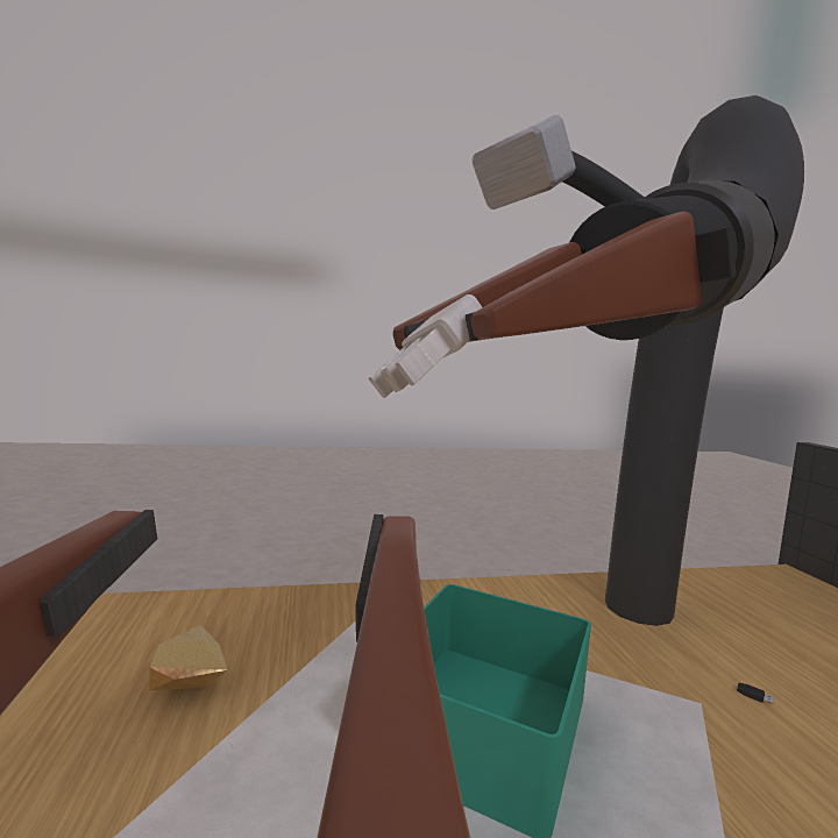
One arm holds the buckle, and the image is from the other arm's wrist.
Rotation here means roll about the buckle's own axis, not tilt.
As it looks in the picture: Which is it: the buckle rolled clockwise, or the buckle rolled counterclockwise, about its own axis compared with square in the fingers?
counterclockwise
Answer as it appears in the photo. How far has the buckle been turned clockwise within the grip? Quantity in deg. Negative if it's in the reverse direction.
-14
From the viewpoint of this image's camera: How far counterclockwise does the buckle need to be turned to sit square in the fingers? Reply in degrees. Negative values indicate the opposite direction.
-14
